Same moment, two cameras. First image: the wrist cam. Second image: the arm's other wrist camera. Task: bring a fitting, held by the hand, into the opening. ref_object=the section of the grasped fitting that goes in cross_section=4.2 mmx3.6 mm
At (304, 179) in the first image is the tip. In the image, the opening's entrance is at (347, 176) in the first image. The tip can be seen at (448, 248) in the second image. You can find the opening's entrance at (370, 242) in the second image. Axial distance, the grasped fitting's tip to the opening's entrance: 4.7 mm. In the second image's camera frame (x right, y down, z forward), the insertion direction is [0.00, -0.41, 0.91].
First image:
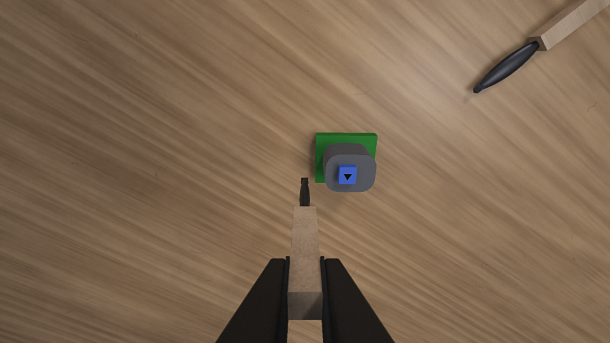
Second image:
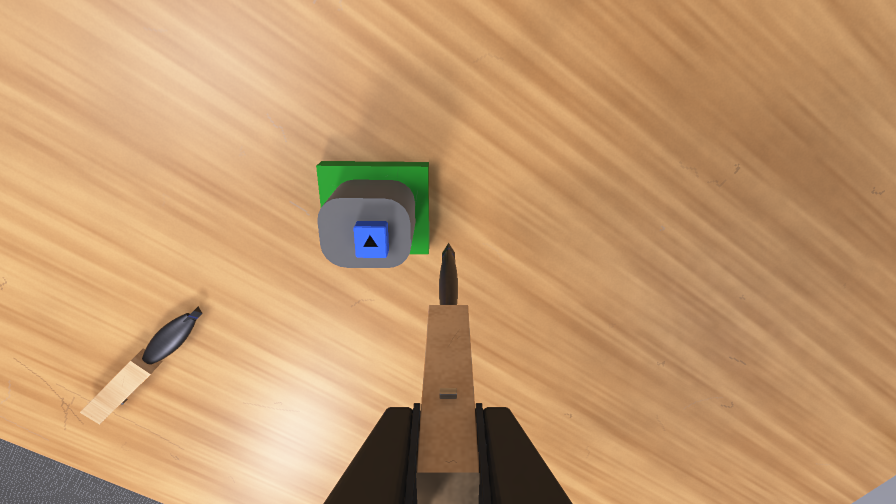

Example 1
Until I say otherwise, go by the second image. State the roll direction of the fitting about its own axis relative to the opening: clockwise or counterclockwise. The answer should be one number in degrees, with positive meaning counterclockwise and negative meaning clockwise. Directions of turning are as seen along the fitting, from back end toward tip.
1
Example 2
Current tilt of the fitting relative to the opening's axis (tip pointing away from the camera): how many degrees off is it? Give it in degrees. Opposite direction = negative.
-2
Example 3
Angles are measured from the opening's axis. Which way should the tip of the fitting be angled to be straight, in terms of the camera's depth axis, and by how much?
Away from the camera, 2°
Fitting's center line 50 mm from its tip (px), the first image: (304, 229)
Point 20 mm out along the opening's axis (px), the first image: (353, 192)
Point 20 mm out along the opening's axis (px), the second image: (359, 269)
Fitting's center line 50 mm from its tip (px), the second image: (448, 347)
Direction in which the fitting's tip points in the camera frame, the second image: [0.00, -0.45, 0.89]
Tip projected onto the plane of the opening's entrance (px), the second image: (448, 243)
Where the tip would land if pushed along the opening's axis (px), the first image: (304, 176)
